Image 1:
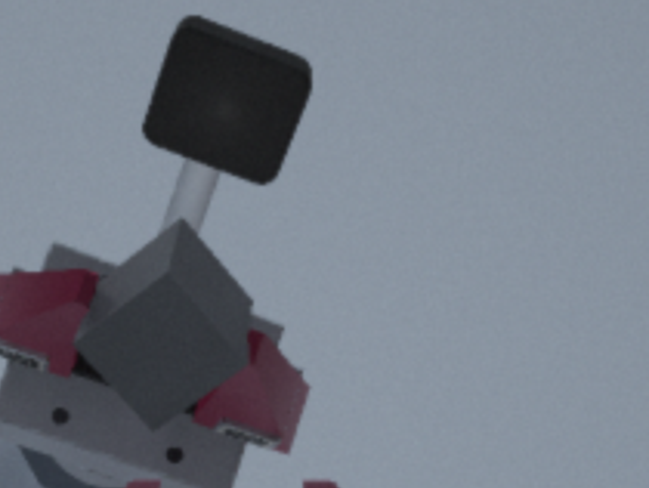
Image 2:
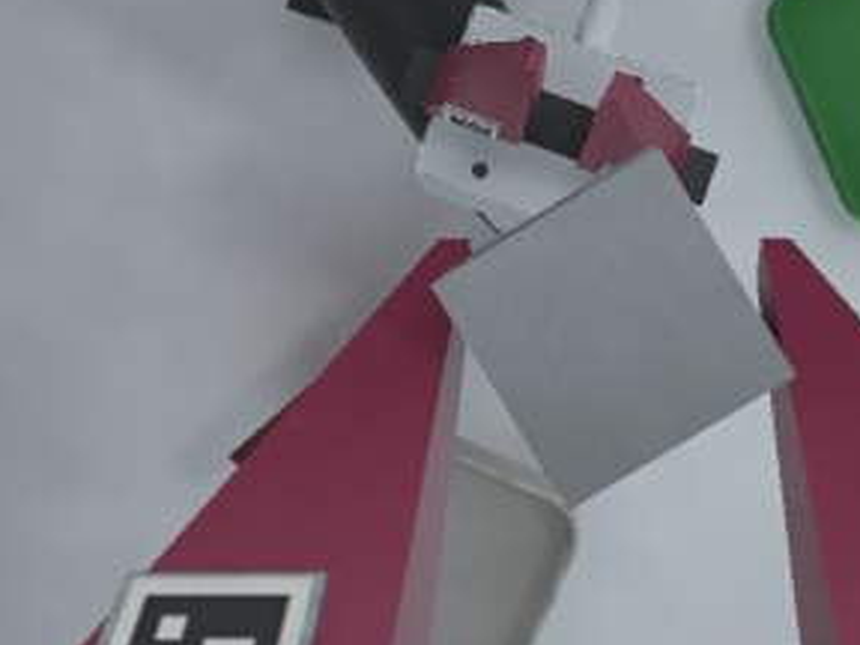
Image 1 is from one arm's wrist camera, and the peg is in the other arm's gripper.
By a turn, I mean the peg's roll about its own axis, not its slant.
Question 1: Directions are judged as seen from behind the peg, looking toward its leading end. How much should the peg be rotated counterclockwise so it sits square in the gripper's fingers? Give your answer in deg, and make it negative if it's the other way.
-31.0
